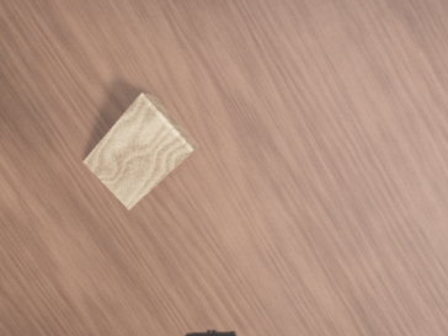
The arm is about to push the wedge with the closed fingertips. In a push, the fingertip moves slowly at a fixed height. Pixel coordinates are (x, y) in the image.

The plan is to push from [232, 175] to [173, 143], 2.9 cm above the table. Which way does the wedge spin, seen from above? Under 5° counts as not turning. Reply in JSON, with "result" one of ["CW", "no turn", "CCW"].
{"result": "CCW"}
